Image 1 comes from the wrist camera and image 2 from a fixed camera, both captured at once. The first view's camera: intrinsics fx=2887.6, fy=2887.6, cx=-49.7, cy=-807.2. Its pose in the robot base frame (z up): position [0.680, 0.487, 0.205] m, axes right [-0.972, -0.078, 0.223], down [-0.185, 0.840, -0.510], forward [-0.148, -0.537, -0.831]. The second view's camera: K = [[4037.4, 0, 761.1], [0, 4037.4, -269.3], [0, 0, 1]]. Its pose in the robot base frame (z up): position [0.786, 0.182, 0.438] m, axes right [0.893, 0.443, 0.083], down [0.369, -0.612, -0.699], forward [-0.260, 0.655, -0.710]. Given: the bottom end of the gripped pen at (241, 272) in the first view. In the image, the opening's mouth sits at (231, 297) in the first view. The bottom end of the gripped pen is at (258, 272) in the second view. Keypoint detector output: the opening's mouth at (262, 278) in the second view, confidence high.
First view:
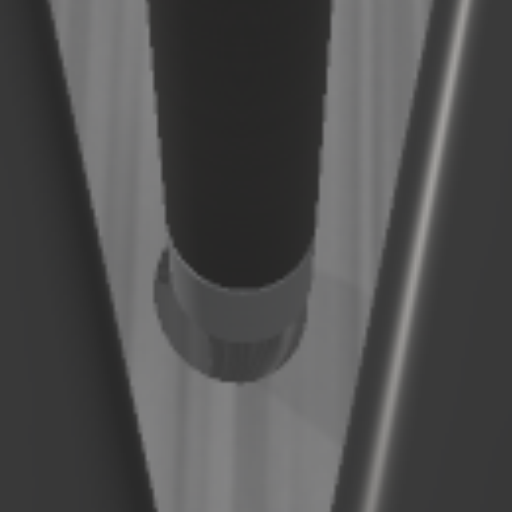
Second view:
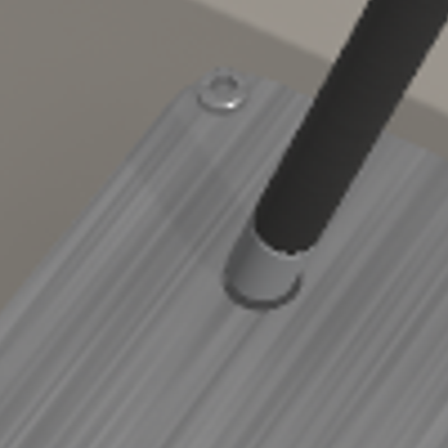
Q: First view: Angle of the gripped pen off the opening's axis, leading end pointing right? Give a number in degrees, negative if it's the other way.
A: +18

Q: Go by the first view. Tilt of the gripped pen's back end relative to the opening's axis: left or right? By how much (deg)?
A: left, 18°

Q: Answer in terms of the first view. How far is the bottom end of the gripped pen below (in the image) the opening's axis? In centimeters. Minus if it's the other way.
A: -0.10

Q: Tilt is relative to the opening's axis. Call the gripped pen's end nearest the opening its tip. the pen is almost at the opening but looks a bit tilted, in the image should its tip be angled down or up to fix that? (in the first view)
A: its tip should be angled up.

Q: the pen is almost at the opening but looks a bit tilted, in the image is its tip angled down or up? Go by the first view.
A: its tip is angled down.
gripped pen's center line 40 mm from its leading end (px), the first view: (239, 76)
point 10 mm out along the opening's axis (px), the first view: (281, 265)
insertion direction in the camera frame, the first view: [-0.22, 0.51, 0.83]
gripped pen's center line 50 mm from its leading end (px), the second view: (365, 85)
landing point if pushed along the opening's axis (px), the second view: (259, 284)
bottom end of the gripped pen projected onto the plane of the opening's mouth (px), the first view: (229, 280)

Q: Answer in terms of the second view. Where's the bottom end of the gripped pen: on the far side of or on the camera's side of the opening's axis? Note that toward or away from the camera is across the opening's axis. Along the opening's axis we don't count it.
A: camera's side

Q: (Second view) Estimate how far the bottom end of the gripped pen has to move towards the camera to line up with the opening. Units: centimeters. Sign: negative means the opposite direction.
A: -0.09
